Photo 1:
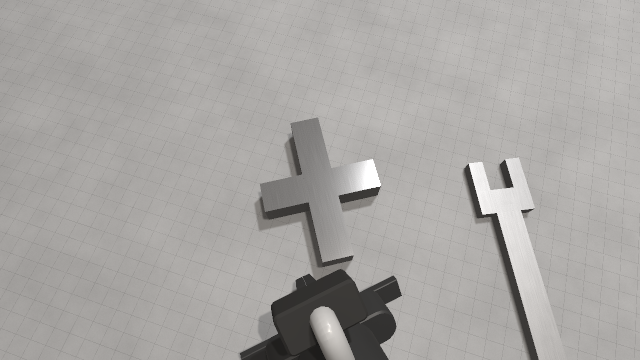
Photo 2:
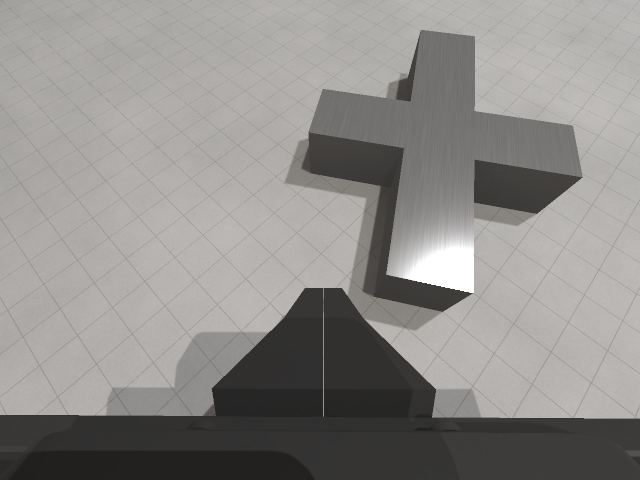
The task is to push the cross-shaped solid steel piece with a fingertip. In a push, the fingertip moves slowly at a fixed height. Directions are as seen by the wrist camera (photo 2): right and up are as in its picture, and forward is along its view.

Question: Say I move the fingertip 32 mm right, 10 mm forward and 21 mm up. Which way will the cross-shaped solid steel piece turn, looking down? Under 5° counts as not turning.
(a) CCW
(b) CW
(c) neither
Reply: a

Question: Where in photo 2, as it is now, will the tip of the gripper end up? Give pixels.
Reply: (409, 233)

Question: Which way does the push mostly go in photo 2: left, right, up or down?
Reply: right

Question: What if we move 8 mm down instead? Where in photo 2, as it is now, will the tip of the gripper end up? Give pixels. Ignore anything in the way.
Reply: (323, 318)
